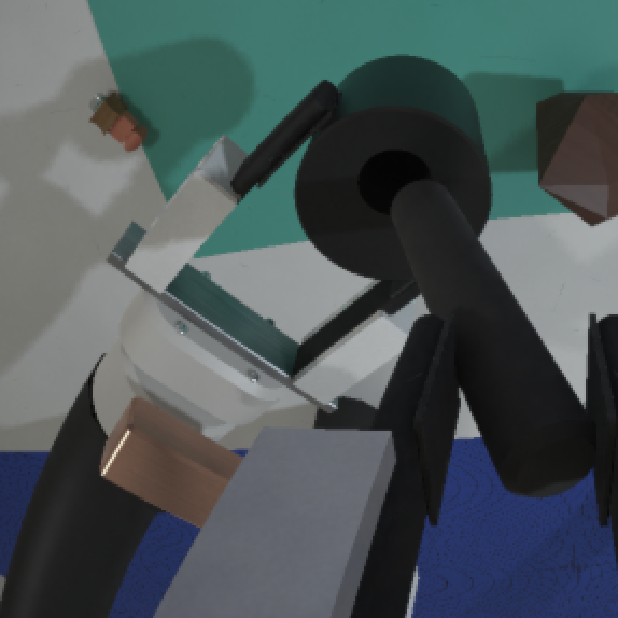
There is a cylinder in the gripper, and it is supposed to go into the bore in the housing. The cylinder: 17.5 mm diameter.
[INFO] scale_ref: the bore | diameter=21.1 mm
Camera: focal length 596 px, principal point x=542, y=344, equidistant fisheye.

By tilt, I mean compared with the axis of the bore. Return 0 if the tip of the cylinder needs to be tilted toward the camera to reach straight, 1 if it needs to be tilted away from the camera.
0
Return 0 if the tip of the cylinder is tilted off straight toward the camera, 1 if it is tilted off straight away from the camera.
1
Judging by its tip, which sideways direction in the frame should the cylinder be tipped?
Right
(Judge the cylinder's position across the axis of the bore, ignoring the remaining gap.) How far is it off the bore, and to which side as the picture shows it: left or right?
7.6 mm to the right
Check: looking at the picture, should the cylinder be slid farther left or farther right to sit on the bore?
Farther left
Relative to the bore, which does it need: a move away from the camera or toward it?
toward
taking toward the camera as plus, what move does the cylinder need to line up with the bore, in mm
+4.3 mm
